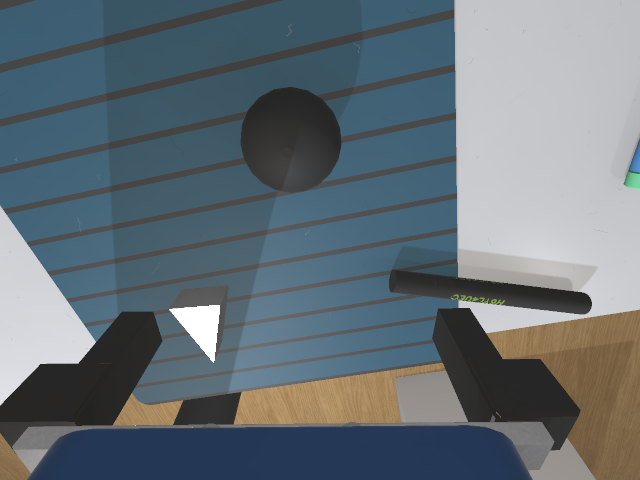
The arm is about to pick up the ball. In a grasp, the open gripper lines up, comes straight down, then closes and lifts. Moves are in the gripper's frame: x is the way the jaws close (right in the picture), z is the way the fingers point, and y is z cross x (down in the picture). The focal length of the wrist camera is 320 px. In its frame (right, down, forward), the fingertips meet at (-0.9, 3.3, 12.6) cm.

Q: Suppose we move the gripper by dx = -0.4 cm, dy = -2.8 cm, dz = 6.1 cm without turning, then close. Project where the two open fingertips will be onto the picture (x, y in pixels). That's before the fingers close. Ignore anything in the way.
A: (190, 204) and (397, 201)

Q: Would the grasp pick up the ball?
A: No

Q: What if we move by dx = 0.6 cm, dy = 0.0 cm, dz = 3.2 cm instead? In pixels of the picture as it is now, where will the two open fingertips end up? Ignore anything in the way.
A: (200, 279) and (425, 277)

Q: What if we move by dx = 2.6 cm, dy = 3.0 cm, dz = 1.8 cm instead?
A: (242, 345) and (465, 343)
